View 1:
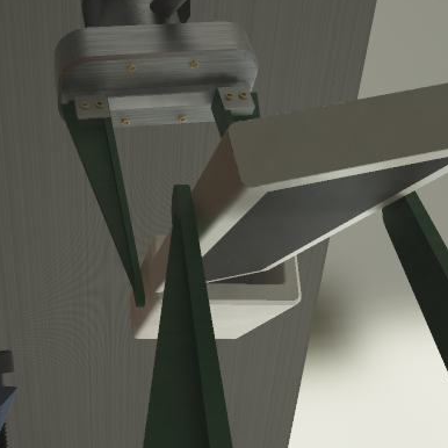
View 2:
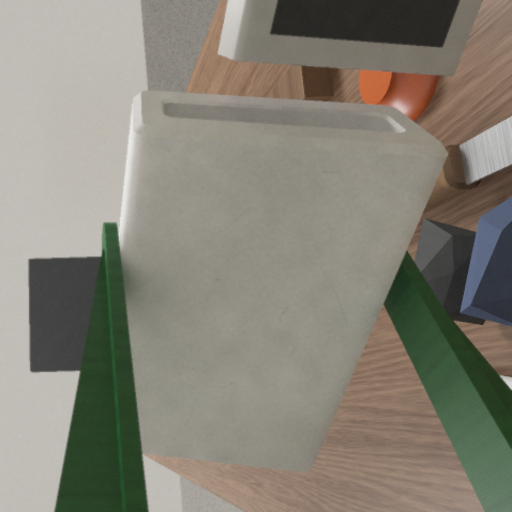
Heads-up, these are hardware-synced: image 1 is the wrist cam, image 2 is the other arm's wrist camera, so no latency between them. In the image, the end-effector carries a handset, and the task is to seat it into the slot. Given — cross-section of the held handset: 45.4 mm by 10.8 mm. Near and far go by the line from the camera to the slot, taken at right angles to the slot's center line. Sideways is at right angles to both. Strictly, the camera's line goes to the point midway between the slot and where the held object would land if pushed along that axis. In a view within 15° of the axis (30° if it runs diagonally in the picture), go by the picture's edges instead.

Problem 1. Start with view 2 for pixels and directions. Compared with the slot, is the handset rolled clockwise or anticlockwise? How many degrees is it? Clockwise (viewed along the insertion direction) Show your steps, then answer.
Across its tip, its midline runs from [224, 57] to [438, 72]
Matched to the slot, that would run from [218, 54] to [452, 75]
So it's rolled about 12° anticlockwise
=> 12° anticlockwise
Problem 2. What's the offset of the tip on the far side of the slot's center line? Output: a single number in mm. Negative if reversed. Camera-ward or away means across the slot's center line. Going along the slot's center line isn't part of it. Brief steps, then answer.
View 2: tip at [334, 64], slot at [277, 114]
View 1: tip at [209, 267], slot at [226, 269]
Let g be the gap along the axis, d the offset away from view 2's camera, and s the offset to the right in view 2
s ≈ 8.0 mm
In view 2 it looks 10.9 mm out along the axis: 0.96 g + 0.28 d - 0.01 s = 10.9
In view 1 it looks -3.8 mm out along the axis: 0.35 g - 0.83 d - 0.43 s = -3.8
Solving: g = 10.1 mm, d = 4.7 mm
=> +4.7
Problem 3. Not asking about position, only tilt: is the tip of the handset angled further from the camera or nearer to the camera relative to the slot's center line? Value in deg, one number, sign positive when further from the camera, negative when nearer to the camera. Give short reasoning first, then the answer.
If it were straight, the handset would be seen about 79° from end-on
It's seen about 85° from end-on
Its tail end leans 85 - 79 = 6° further from the camera, so its tip points nearer to the camera
=> -6
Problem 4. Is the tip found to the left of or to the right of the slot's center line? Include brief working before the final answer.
Tip at [334, 64], slot at [277, 114]
Gap along the axis ≈ 10.1 mm
Pushed straight in, it lands at [319, 114]
Its miss has a component of 41.1 px to the right
Scale that way ≈ 5.13 px/mm
Offset = 41.1 / 5.13 = 8.0 mm
=> Right
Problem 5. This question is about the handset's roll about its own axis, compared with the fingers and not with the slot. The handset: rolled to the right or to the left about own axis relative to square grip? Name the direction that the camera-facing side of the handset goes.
Right
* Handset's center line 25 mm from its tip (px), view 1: [223, 255]
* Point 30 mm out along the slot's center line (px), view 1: [247, 247]
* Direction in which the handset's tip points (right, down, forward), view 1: [-0.02, 0.24, 0.97]
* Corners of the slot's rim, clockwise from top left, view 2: [163, 99], [382, 113], [405, 131], [166, 116]
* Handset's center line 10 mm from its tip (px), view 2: [349, 10]
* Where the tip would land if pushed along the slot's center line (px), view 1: [203, 274]
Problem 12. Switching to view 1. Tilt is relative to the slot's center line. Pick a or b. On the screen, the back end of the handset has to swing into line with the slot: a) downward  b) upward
b
